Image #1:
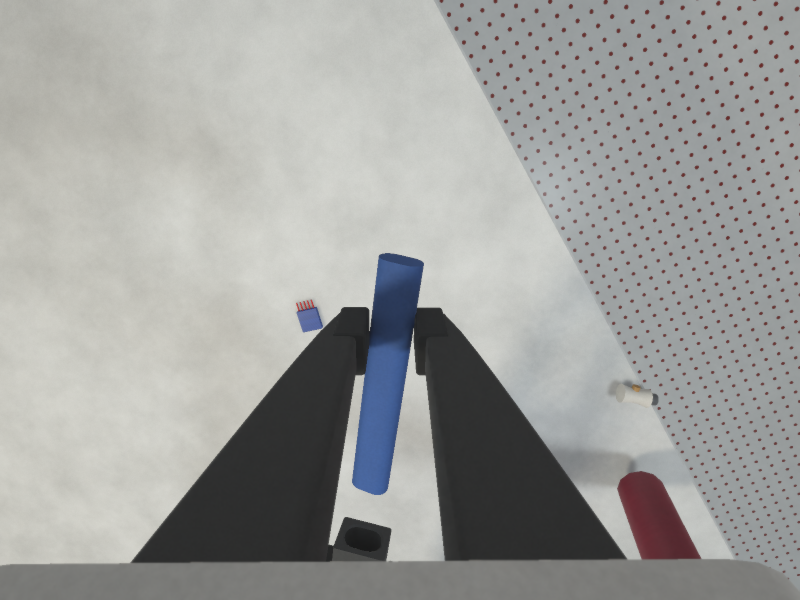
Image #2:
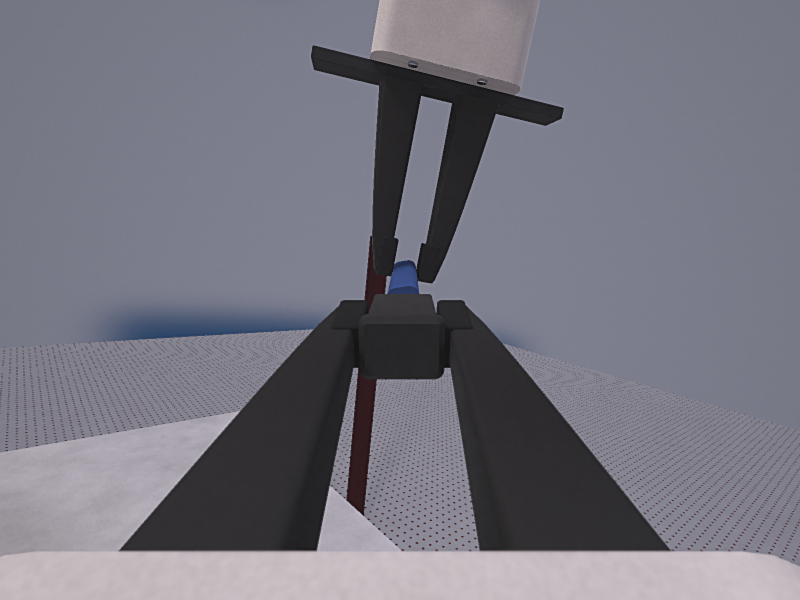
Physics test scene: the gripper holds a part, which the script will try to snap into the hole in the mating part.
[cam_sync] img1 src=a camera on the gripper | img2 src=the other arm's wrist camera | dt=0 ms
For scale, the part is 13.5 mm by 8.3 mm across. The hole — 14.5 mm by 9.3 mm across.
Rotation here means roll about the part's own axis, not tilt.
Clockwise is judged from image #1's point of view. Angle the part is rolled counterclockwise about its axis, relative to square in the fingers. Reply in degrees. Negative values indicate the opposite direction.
-19.5
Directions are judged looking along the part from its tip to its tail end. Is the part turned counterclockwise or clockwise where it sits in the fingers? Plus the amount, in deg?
19.5° counterclockwise
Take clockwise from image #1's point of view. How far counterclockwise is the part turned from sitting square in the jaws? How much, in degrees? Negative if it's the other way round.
-19.5
